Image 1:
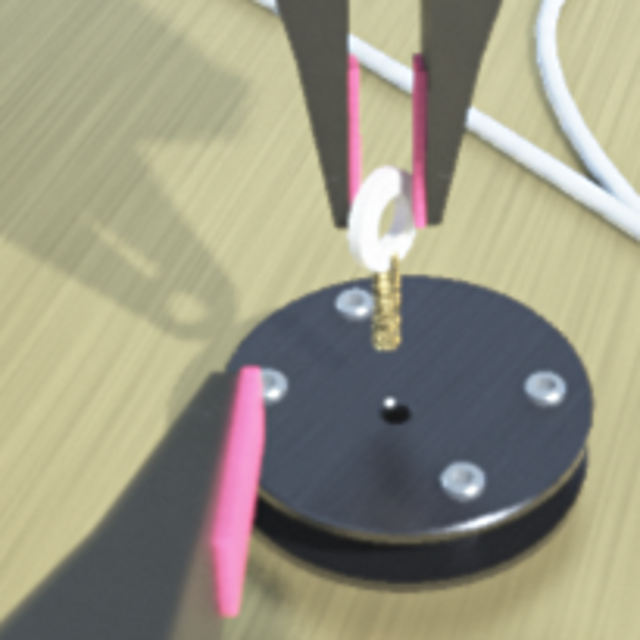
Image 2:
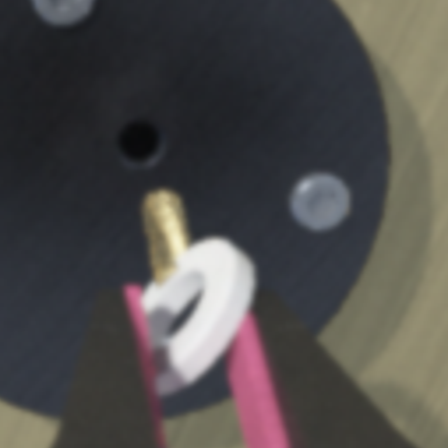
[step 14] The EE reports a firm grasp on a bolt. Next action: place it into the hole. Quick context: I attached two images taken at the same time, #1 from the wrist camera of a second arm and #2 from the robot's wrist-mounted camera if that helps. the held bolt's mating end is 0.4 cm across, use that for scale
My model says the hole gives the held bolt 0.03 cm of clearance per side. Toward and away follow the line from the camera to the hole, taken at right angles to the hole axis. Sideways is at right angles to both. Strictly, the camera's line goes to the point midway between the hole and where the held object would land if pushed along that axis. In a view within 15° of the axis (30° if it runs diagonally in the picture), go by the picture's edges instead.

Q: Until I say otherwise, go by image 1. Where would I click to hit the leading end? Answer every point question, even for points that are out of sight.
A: (386, 343)
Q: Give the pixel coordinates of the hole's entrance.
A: (396, 412)
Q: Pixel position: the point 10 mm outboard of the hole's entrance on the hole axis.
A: (395, 363)
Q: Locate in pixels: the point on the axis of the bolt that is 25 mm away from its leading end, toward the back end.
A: (385, 192)
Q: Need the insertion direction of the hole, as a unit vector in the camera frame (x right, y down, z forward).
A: [0.00, 0.73, 0.68]
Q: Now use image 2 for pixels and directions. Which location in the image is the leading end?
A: (162, 207)
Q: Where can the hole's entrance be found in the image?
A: (140, 143)
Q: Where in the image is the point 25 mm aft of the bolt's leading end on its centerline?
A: (189, 342)
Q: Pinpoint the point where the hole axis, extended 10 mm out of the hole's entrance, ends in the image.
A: (151, 169)
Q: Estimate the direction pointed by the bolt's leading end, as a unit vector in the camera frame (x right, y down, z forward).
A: [0.00, -0.52, 0.85]
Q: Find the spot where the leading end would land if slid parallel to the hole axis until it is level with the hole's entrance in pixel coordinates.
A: (149, 177)
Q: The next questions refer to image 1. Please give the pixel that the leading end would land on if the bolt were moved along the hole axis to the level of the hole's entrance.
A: (386, 395)
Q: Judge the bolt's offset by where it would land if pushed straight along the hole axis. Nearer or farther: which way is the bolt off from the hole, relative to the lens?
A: Farther
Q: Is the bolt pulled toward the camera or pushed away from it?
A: pushed
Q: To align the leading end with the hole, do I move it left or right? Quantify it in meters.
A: Right, 0.0014 m
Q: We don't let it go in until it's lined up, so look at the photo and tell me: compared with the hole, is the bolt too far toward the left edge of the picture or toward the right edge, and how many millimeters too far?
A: Toward the left edge, 1.4 mm
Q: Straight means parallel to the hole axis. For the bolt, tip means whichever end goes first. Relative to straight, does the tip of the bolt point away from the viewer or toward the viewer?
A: toward
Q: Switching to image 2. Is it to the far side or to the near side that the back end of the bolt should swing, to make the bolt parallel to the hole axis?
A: Near side
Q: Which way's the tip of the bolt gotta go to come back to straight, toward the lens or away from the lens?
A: Away
